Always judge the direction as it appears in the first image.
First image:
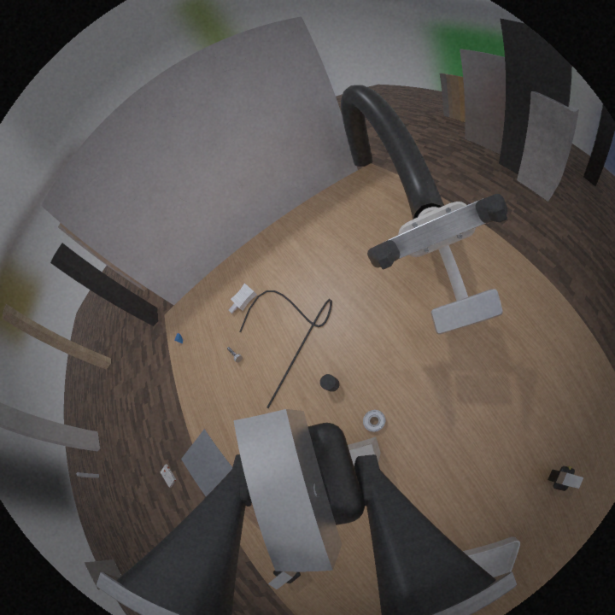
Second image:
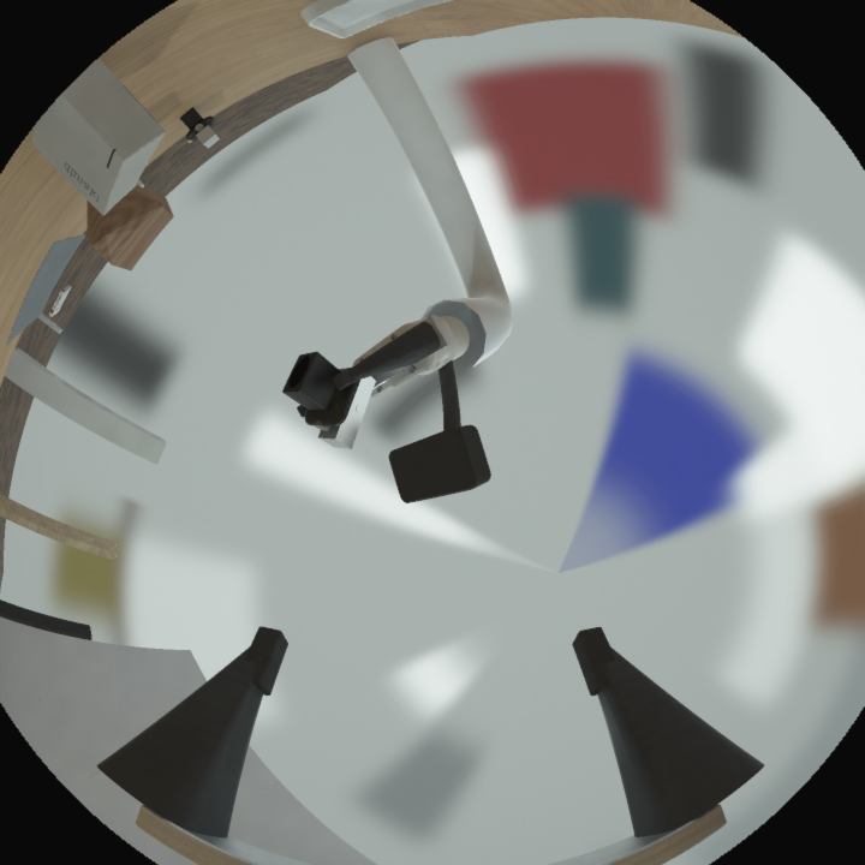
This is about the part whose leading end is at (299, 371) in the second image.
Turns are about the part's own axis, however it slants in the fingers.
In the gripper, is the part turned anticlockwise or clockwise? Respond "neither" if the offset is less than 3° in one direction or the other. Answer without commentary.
Anticlockwise
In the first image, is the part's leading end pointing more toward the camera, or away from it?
Away
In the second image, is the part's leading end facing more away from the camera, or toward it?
Toward
